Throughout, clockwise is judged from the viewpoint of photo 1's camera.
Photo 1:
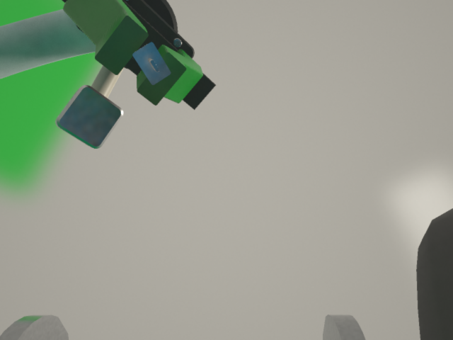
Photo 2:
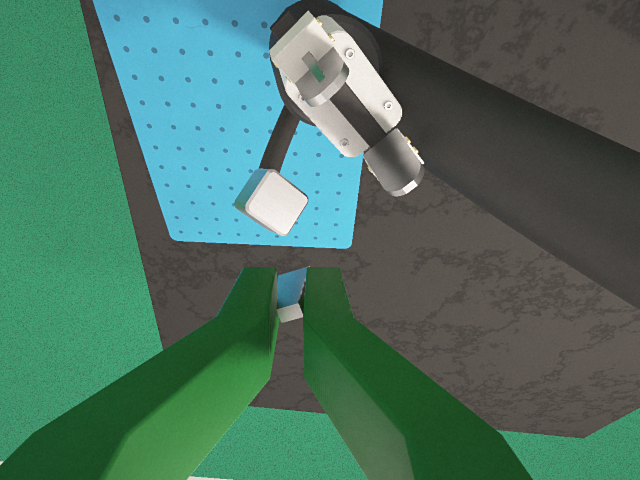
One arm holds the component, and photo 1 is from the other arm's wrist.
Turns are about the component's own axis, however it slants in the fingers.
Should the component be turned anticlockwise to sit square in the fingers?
yes
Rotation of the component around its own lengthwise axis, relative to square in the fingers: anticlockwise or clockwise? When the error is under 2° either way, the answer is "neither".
clockwise
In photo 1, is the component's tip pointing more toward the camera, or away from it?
toward
